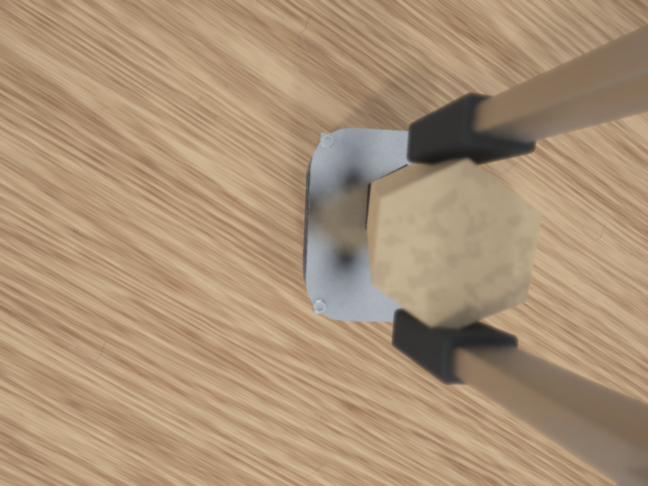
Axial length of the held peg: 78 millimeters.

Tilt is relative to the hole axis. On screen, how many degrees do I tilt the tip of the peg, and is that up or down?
6°, down
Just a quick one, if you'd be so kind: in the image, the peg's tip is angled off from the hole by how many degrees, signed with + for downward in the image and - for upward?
-6°
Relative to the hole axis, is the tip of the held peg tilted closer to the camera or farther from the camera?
farther
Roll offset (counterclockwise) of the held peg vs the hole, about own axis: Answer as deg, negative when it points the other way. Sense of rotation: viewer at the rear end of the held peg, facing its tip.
-2
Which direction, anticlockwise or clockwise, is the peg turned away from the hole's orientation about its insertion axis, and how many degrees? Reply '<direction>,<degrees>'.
clockwise,2
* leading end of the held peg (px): x=408, y=208
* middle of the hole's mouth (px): x=404, y=208
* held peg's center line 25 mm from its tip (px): x=416, y=216
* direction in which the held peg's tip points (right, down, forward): [0.09, -0.18, 0.98]
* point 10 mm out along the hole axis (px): x=412, y=208
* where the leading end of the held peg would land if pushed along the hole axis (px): x=404, y=208
